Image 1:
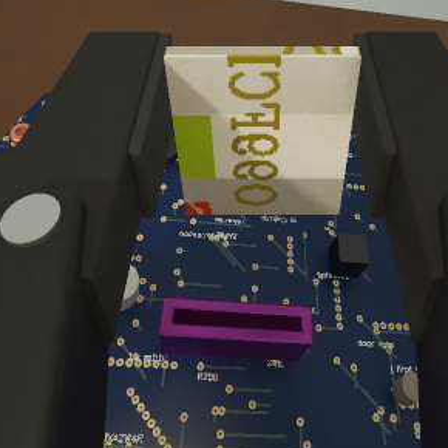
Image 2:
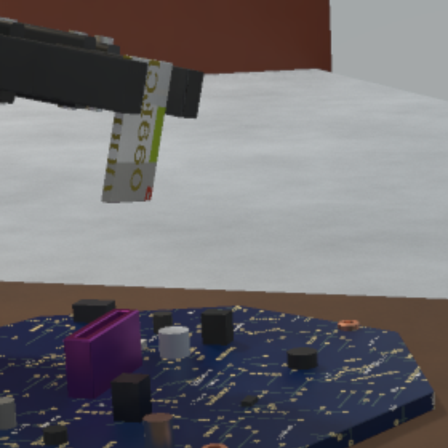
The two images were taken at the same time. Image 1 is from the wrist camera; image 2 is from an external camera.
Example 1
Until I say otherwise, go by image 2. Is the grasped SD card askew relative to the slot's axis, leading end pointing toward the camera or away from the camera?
toward
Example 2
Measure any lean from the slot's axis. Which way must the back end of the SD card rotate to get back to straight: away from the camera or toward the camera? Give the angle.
Toward the camera, 4°
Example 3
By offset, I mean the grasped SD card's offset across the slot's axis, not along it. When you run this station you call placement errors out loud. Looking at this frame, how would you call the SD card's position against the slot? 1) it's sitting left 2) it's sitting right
2
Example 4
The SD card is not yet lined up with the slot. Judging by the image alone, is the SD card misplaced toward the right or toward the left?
Toward the right
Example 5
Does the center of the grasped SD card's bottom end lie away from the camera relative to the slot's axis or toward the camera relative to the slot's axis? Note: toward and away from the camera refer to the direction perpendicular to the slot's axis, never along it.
toward
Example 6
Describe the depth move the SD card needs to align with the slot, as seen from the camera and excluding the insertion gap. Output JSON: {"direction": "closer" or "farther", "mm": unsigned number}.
{"direction": "farther", "mm": 3}
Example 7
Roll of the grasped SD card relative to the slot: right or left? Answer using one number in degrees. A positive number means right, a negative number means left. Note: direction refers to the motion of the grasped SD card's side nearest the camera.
0
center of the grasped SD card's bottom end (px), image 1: [262, 209]
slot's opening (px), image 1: [238, 319]
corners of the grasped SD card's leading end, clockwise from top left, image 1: [187, 204], [337, 204], [338, 215], [186, 215]
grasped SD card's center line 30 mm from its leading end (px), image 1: [262, 63]
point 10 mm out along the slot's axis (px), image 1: [245, 302]
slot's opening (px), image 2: [102, 323]
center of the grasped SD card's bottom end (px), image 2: [126, 201]
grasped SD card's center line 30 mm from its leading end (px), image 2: [147, 68]
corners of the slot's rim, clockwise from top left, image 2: [74, 336], [118, 310], [128, 310], [85, 337]
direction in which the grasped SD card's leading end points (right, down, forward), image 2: [-0.19, 0.97, 0.16]
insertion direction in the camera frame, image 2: [0.00, 0.96, 0.28]
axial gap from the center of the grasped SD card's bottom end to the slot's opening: 29 mm
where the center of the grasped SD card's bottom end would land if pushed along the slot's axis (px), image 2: [135, 324]
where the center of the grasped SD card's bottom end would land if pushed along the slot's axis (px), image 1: [240, 274]
